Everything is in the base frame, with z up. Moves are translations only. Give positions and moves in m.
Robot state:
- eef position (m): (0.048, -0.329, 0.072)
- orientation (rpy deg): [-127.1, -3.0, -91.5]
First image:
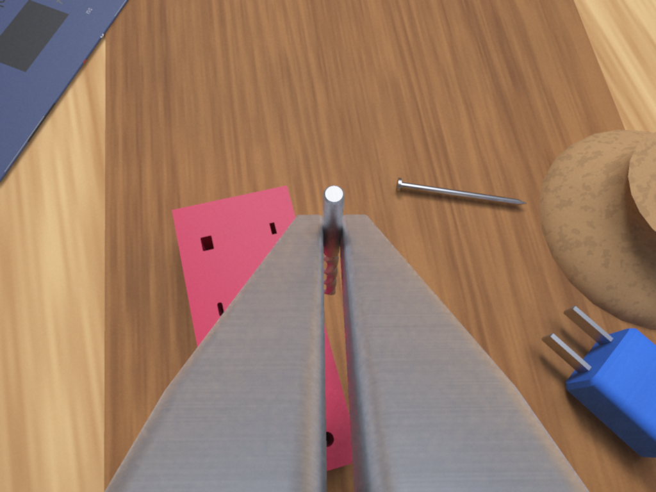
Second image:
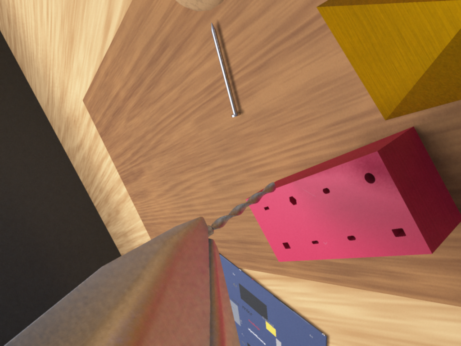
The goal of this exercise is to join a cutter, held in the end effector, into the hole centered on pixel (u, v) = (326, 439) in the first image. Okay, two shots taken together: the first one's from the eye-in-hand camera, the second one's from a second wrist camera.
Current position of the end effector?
(0.048, -0.329, 0.072)
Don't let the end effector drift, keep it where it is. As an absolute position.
(0.048, -0.329, 0.072)
